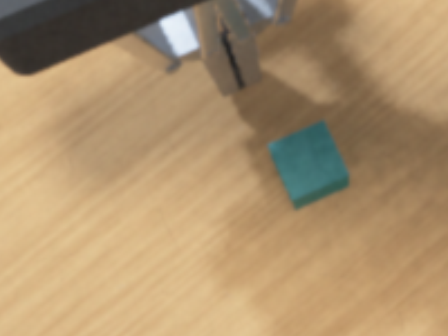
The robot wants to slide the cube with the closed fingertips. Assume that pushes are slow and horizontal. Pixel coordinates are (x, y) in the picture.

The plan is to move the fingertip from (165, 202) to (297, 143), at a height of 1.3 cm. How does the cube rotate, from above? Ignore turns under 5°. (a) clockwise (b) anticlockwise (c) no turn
a
